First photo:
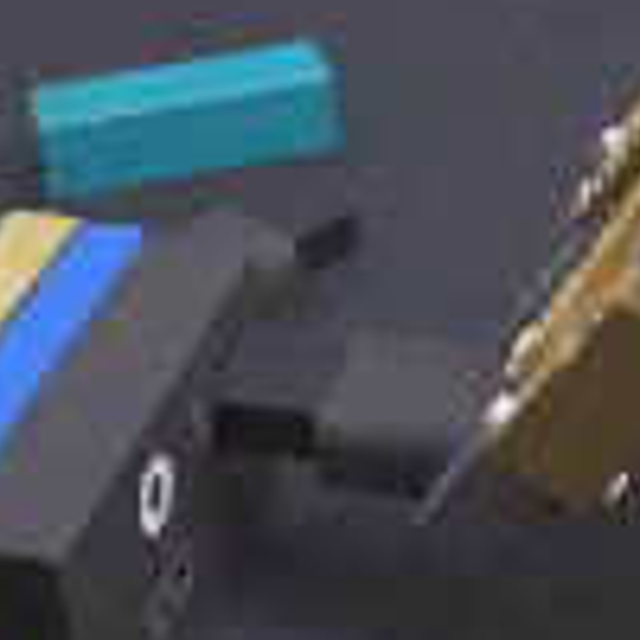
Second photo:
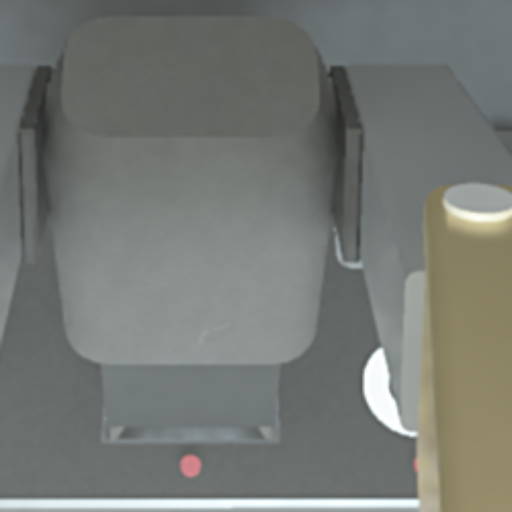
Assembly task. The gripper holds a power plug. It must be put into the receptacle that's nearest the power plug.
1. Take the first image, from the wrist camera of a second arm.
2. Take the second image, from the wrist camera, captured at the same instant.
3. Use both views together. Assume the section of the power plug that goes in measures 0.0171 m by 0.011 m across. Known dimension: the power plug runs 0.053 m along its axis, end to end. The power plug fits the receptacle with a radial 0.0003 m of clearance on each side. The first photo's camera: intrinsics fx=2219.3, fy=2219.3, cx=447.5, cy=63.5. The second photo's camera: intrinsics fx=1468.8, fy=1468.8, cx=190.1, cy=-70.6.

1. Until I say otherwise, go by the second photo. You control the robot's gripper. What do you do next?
It's lined up and straight, so push it straight in.
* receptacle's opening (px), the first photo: (216, 393)
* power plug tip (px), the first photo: (230, 394)
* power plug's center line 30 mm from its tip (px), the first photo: (426, 418)
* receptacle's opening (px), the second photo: (190, 386)
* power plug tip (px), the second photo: (190, 377)
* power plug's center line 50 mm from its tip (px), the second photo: (190, 94)
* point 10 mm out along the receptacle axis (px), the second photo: (190, 342)
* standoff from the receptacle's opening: 2.3 mm
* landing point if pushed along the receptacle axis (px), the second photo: (190, 387)
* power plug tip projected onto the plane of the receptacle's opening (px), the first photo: (216, 392)
